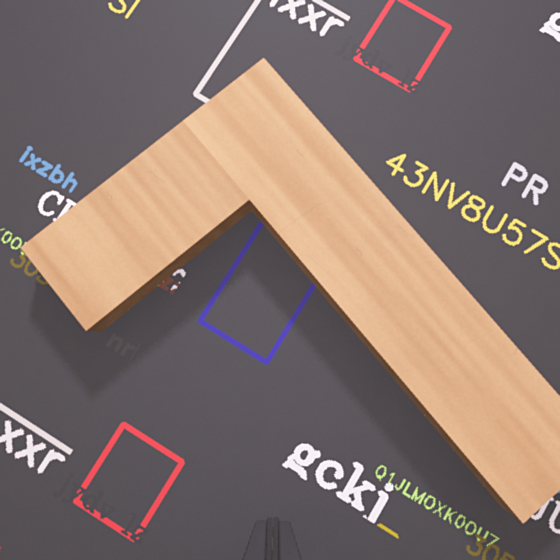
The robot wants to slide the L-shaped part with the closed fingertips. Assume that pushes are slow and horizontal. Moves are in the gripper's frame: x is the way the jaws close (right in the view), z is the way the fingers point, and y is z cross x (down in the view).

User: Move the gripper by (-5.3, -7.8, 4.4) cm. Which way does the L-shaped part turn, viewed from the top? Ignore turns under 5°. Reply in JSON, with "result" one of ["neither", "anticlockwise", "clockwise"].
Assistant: {"result": "clockwise"}

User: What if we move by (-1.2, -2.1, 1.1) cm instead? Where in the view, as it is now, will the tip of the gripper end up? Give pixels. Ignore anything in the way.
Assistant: (227, 440)
